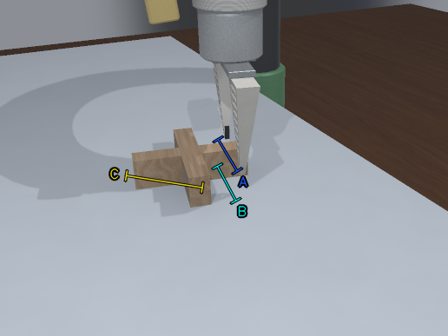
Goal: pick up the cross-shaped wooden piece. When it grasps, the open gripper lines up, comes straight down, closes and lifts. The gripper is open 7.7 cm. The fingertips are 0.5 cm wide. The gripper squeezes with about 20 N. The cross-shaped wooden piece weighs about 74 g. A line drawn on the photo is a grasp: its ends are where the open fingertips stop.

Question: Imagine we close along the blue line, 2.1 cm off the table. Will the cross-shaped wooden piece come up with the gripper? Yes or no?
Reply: Yes
